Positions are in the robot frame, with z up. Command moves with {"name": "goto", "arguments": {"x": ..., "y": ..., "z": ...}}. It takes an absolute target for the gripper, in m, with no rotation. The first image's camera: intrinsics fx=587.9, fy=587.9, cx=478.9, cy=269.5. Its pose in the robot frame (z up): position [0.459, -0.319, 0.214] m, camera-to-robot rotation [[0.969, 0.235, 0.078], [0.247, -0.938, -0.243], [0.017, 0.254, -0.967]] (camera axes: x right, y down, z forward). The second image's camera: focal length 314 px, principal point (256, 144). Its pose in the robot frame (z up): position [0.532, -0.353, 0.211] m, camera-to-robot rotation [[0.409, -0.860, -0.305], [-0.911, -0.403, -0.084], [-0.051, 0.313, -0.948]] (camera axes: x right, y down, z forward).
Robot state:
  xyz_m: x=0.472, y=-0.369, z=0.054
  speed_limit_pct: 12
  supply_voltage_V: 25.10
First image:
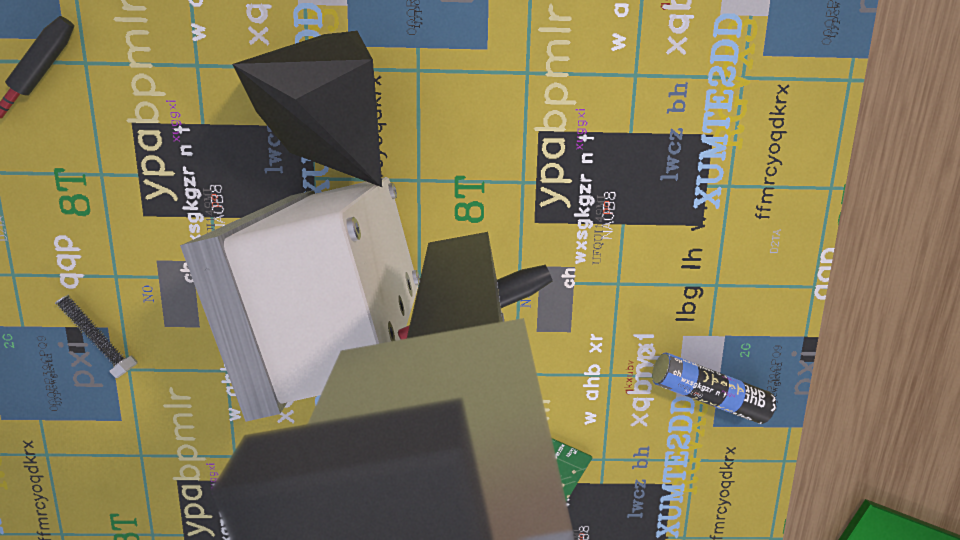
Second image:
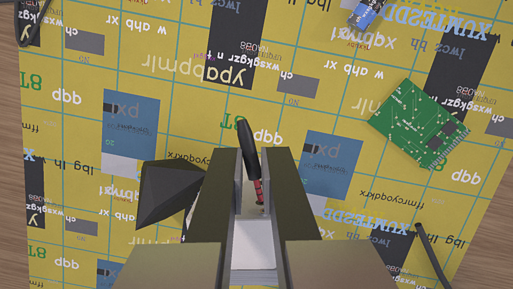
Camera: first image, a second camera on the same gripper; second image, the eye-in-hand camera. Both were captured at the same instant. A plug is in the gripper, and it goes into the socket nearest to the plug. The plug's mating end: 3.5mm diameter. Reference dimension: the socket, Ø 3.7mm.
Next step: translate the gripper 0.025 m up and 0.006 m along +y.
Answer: {"name": "goto", "arguments": {"x": 0.472, "y": -0.363, "z": 0.079}}
